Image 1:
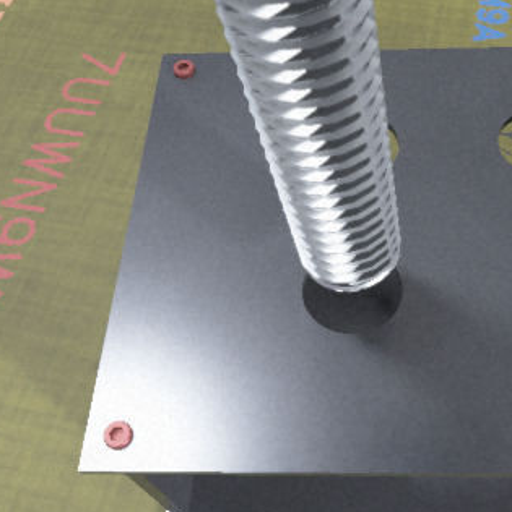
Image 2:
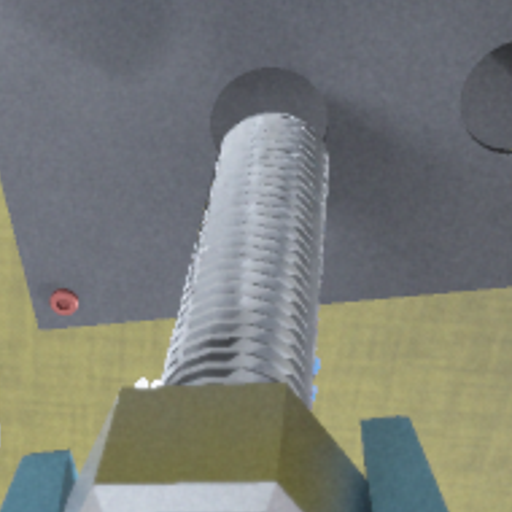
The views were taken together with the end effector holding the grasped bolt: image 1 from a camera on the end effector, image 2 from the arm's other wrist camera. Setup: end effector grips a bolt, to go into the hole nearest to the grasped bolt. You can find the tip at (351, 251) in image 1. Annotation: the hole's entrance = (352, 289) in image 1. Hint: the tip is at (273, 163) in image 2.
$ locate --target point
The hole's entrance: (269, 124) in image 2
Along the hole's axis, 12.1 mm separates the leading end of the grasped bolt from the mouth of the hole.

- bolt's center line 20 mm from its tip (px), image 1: (332, 166)
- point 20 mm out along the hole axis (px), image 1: (348, 220)
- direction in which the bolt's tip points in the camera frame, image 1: [0.14, 0.49, 0.86]
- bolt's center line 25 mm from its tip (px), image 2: (258, 252)
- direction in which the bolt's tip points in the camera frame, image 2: [0.11, -0.62, 0.78]
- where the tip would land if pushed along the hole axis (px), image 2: (271, 126)
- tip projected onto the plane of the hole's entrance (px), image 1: (353, 290)
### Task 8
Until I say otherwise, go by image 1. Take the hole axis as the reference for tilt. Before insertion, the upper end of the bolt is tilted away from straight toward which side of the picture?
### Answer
Left
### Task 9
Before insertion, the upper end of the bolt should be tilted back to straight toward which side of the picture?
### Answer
Right
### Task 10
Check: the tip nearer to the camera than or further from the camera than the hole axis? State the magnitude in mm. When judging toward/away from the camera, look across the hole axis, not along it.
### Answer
0 mm
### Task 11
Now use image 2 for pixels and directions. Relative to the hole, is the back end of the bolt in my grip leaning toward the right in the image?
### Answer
No
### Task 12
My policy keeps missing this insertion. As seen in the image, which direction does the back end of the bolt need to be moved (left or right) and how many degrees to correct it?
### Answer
Right, 5 degrees
